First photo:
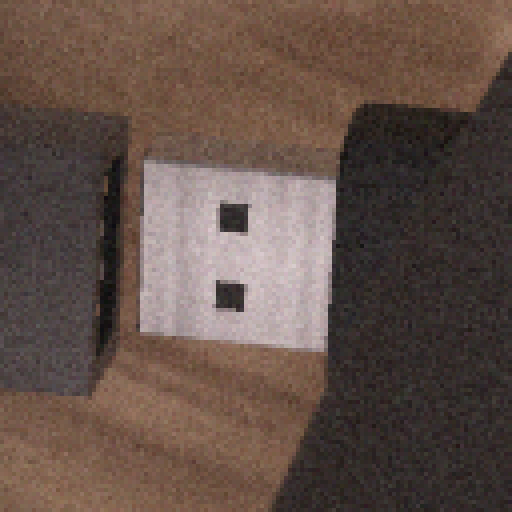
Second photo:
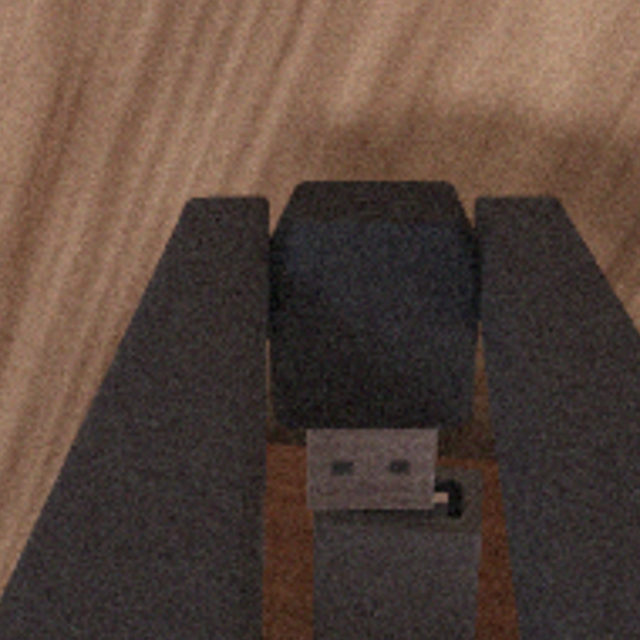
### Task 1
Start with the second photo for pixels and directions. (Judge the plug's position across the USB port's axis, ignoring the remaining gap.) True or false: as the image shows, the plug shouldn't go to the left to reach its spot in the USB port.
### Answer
True

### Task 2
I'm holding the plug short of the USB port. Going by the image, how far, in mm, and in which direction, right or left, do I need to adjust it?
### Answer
2.9 mm, right

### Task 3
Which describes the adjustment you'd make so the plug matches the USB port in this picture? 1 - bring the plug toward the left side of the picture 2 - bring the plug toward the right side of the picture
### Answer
2

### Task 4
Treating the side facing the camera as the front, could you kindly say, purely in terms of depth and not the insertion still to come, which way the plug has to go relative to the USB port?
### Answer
Toward the back

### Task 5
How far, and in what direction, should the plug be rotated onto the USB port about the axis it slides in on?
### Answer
6 degrees clockwise

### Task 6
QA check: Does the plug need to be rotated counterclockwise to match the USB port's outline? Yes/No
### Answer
No

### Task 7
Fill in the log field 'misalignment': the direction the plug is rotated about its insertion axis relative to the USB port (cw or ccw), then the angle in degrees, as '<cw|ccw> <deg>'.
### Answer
ccw 6
